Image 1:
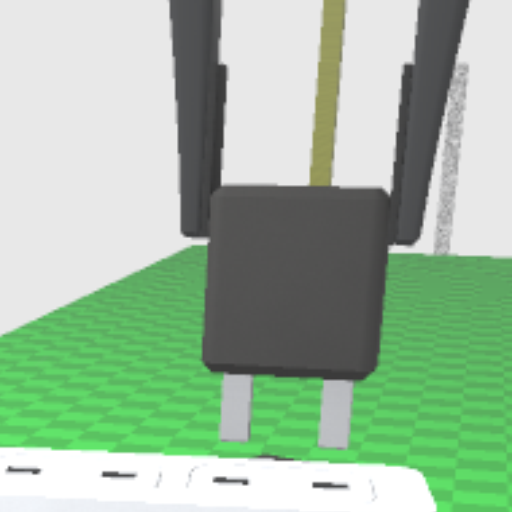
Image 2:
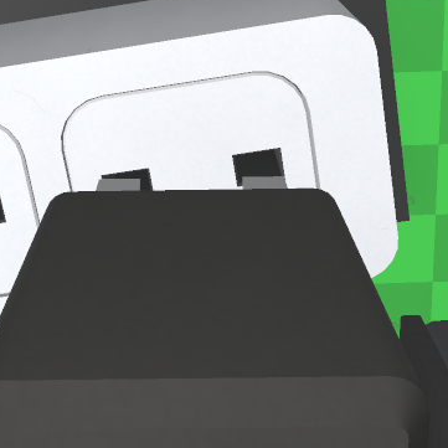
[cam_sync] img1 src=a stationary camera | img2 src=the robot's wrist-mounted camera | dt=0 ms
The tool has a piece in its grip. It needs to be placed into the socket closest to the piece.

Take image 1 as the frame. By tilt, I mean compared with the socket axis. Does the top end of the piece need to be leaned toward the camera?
Yes
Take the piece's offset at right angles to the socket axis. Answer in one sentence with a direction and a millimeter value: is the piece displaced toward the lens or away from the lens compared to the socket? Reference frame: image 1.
It is displaced 2.2 mm away from the lens.
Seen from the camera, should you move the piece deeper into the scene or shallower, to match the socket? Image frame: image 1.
Shallower
